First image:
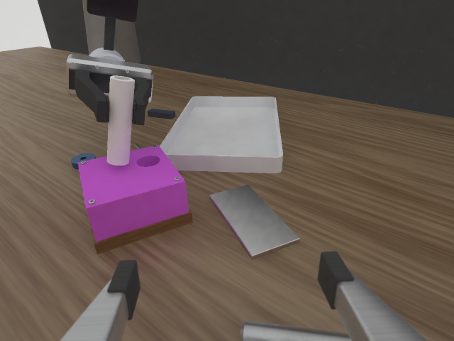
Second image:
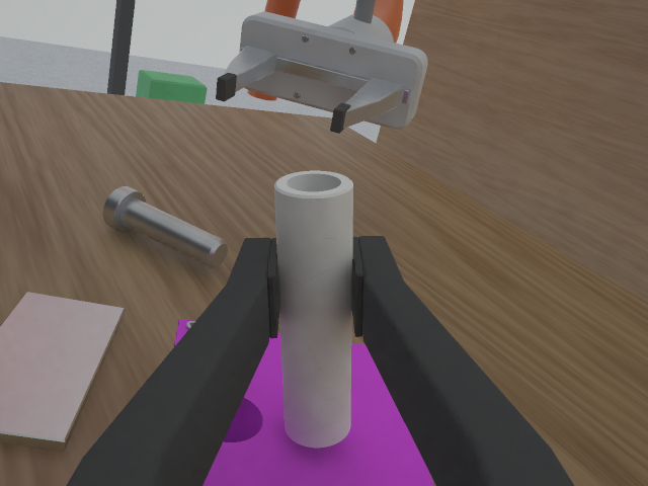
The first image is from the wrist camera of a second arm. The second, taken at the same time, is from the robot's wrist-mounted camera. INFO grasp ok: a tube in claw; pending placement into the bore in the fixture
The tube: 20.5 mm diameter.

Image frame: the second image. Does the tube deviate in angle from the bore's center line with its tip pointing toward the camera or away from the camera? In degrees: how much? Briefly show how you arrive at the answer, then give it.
If it were straight, the tube would be seen about 52° from end-on
It's seen about 49° from end-on
Its top leans 52 - 49 = 3° toward the camera, so its tip points away from the camera
So: away, 3°
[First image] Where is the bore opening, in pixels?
(148, 161)
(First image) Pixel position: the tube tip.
(118, 161)
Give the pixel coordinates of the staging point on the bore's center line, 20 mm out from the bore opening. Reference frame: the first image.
(145, 142)
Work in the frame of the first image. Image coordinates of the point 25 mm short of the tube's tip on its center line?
(119, 136)
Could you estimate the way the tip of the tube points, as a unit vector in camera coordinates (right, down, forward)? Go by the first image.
[-0.19, 0.90, 0.40]
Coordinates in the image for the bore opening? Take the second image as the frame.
(226, 416)
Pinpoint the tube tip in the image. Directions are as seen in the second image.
(317, 424)
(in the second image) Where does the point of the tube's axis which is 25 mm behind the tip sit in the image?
(316, 357)
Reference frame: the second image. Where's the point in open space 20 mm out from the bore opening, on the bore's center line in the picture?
(237, 363)
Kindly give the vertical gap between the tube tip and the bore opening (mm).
4.9 mm
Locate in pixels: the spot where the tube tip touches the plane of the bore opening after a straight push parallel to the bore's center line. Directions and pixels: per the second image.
(314, 436)
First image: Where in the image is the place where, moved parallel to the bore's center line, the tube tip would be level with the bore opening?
(119, 165)
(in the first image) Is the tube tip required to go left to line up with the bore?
no
